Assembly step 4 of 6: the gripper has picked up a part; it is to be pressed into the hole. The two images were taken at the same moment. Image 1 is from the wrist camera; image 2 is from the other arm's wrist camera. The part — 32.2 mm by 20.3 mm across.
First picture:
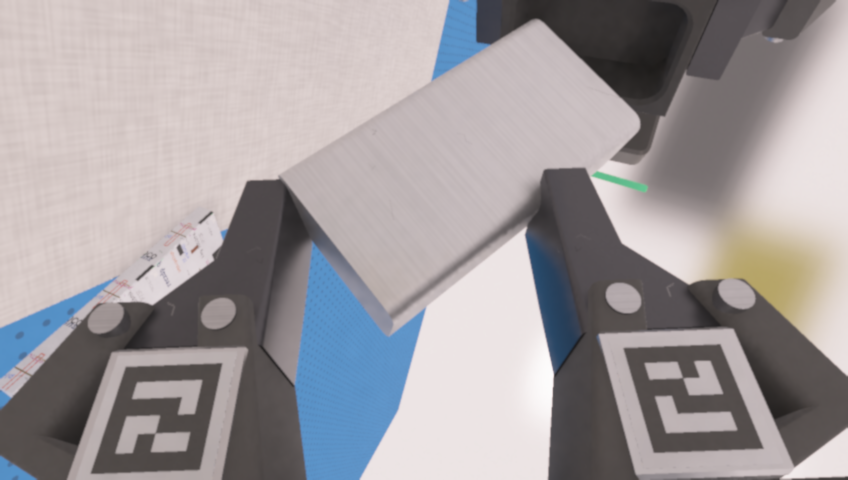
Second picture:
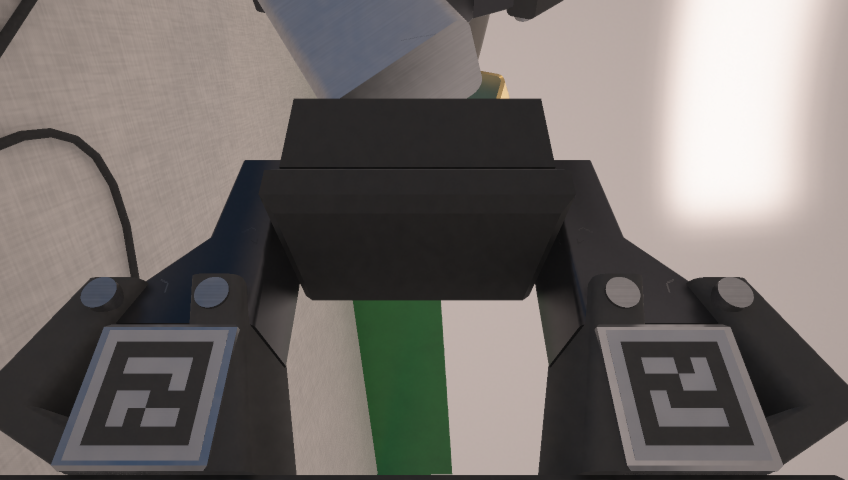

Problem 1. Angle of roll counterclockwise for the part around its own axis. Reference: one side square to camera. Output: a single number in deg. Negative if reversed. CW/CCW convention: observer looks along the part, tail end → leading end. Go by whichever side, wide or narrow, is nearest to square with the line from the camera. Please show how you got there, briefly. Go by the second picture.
Across its leading end, its midline runs from (345, 140) to (476, 53)
Square to the camera, that would run from (351, 146) to (473, 44)
So it's rolled about 9° counterclockwise
=> 9

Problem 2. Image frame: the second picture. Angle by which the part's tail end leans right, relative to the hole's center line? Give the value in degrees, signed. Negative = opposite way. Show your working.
Leading end at (410, 97)
30 mm back along its center line: (352, 21)
If it were straight, that would be at (411, 12)
The difference has a component of 59.0 px left
At about 4.19 px/mm, that's 59.0 / 4.19 = 14.1 mm
Its tail end leans asin(14.1 / 30) = 28° that way, so its leading end points right
=> -28

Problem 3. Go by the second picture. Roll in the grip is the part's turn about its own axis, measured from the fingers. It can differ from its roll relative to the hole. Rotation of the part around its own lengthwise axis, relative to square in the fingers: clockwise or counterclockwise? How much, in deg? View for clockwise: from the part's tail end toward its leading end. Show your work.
Across its leading end, its midline runs from (345, 140) to (476, 53)
Square in the fingers, that would run from (340, 129) to (477, 66)
So it's rolled about 12° clockwise
=> clockwise, 12 degrees

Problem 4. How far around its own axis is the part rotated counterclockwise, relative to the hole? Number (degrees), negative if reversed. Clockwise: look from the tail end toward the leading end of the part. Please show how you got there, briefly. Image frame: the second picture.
Across its leading end, its midline runs from (345, 140) to (476, 53)
Matched to the hole, that would run from (338, 123) to (477, 73)
So it's rolled about 19° clockwise
=> -19

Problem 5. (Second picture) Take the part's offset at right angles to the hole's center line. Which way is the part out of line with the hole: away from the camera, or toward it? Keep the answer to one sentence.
It is out of line toward the camera.

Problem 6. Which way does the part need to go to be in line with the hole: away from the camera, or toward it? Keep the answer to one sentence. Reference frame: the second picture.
It needs to go away from the camera.
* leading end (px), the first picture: (566, 97)
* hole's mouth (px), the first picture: (588, 49)
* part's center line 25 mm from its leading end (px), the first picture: (483, 156)
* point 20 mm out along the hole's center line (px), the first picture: (569, 105)
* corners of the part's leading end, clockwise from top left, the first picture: (532, 12), (646, 123), (596, 172), (504, 77)
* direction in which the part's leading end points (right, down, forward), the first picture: [0.77, -0.57, 0.30]
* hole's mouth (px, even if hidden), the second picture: (417, 157)
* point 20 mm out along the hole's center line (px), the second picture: (417, 89)
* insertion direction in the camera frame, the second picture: [0.00, 0.84, -0.54]
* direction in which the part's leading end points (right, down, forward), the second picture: [0.47, 0.74, -0.47]
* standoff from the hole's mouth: 13.6 mm
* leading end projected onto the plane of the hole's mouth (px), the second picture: (410, 145)
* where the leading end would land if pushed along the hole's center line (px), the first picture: (579, 60)

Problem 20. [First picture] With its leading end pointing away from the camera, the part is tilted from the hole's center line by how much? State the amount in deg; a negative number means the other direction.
-3

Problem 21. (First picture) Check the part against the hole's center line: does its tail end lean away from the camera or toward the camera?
away
